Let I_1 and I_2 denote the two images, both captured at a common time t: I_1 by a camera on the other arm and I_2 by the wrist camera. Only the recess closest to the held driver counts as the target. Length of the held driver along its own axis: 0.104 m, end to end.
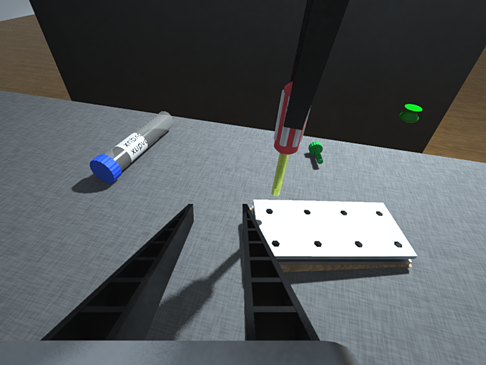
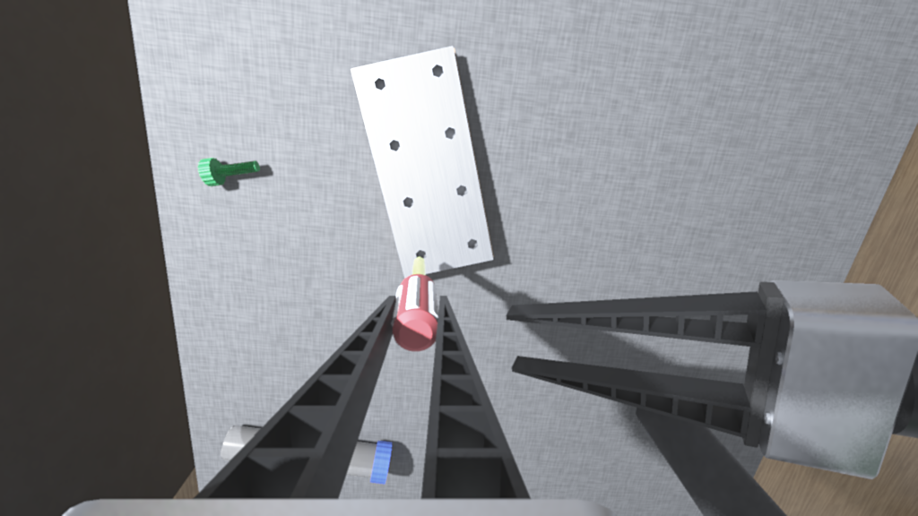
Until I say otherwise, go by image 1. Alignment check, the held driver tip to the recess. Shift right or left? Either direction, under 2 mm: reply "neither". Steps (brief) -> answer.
Leading end at [275, 193], recess at [269, 211]
Gap along the axis ≈ 24.9 mm
Pushed straight in, it lands at [270, 211]
Its miss has a component of 1.4 px right
Scale that way ≈ 1.01 px/mm
Offset = 1.4 / 1.01 = 1.4 mm
Answer: neither

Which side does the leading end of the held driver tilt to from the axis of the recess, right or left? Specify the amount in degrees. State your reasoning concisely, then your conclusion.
Leading end at [275, 193]
50 mm back along its center line: [285, 150]
If it were straight, that would be at [286, 149]
The difference has a component of 1.5 px left
At about 1.24 px/mm, that's 1.5 / 1.24 = 1.2 mm
Its rear end leans asin(1.2 / 50) = 1° that way, so its leading end points right
Answer: Right, 1 deg

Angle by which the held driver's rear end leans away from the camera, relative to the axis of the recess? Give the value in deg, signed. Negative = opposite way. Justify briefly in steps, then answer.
If it were straight, the held driver would be seen about 48° from end-on
It's seen about 46° from end-on
Its rear end leans 48 - 46 = 2° closer to the camera, so its leading end points farther from the camera
Answer: -2
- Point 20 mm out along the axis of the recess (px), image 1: [273, 197]
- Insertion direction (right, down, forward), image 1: [-0.10, 0.75, 0.66]
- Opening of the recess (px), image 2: [421, 255]
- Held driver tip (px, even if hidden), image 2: [419, 262]
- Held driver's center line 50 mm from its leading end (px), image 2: [418, 288]
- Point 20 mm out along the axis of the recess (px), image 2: [419, 262]
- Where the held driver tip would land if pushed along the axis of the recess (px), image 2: [421, 253]

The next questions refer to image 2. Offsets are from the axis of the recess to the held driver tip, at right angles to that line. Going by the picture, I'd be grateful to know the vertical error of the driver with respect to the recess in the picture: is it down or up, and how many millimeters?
Up, 1.4 mm
